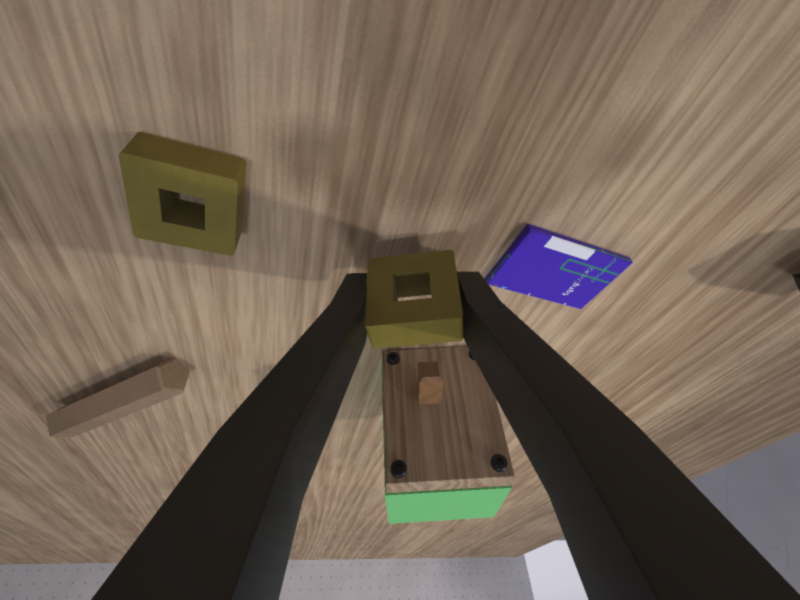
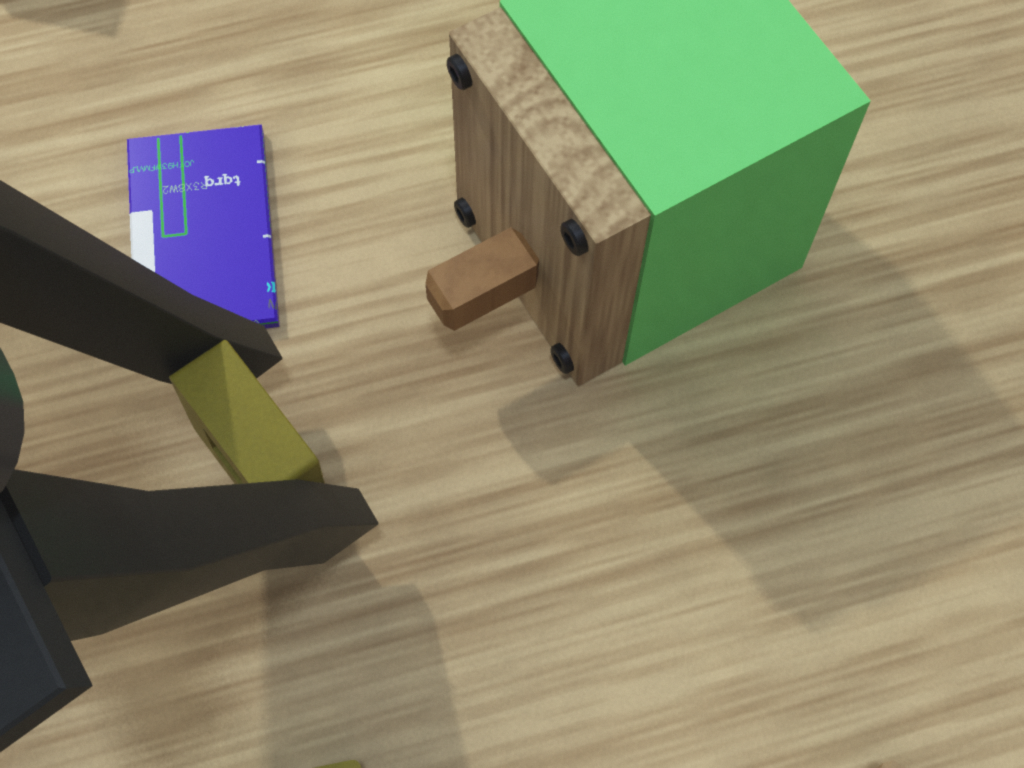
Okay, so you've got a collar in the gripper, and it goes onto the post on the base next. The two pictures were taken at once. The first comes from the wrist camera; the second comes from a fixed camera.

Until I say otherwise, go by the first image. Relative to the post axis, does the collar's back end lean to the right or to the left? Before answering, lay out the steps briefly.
Leading end at [415, 309]
10 mm back along its center line: [412, 290]
If it were straight, that would be at [416, 290]
The difference has a component of 3.7 px to the left
At about 2.95 px/mm, that's 3.7 / 2.95 = 1.3 mm
Its back end leans asin(1.3 / 10) = 7° that way, so its leading end points to the right
=> left
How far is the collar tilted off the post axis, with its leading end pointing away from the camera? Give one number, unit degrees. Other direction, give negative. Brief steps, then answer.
Leading end at [415, 309]
10 mm back along its center line: [412, 290]
If it were straight, that would be at [416, 290]
The difference has a component of 0.4 px nearer to the camera
At about 2.16 px/mm, that's 0.4 / 2.16 = 0.2 mm
Its back end leans asin(0.2 / 10) = 1° that way, so its leading end points further from the camera
=> 1
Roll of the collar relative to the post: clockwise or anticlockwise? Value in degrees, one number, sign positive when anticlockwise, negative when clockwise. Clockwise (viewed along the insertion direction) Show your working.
Across its leading end, its midline runs from [373, 313] to [459, 305]
Matched to the post, that would run from [373, 315] to [458, 303]
So it's rolled about 3° clockwise
=> -3
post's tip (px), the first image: [430, 369]
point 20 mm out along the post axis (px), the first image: [432, 342]
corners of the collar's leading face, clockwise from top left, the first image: [374, 282], [454, 274], [464, 341], [371, 349]
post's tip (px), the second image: [434, 304]
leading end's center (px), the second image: [280, 425]
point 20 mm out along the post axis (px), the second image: [347, 350]
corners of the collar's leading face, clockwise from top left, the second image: [224, 336], [319, 460], [331, 507], [245, 394]
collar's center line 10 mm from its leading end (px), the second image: [237, 454]
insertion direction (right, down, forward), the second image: [0.86, -0.47, 0.21]
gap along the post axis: 38.8 mm
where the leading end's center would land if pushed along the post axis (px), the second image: [451, 333]
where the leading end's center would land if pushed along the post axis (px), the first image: [414, 367]
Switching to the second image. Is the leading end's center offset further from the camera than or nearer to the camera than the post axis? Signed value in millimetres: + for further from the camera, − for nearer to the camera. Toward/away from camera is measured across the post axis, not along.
-1.5
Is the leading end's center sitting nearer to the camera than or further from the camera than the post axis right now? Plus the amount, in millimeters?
nearer, 1.5 mm
